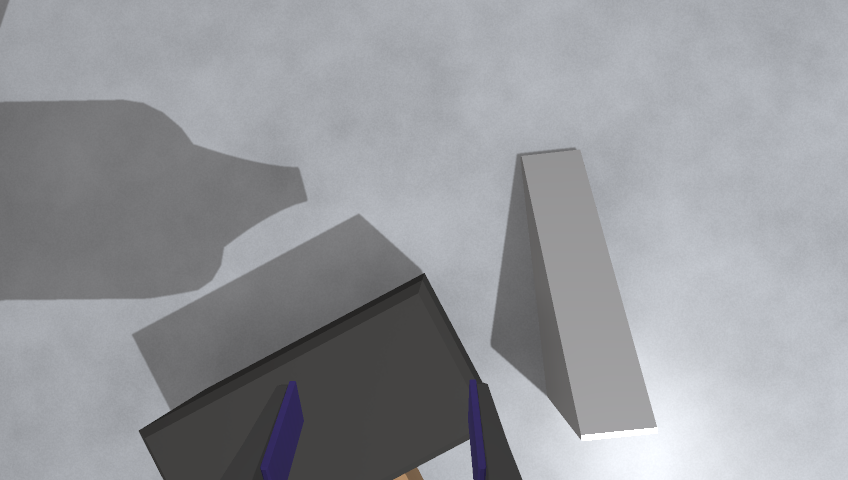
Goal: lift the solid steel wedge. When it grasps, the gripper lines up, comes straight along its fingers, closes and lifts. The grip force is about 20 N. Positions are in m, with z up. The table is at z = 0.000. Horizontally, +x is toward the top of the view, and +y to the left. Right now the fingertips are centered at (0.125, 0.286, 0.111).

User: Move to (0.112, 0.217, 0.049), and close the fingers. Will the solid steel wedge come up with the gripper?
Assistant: No

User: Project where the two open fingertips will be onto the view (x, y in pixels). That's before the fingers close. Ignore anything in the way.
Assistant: (560, 381) and (664, 380)

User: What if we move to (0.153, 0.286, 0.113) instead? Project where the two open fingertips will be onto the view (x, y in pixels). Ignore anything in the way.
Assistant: (297, 262) and (469, 260)

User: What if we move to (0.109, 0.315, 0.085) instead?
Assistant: (214, 432) and (346, 431)

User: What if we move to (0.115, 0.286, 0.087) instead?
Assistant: (326, 412) and (461, 411)

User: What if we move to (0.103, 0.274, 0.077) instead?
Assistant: (378, 442) and (503, 441)

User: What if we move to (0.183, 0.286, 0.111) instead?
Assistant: (301, 115) and (468, 112)

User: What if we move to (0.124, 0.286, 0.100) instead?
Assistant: (314, 388) and (464, 387)
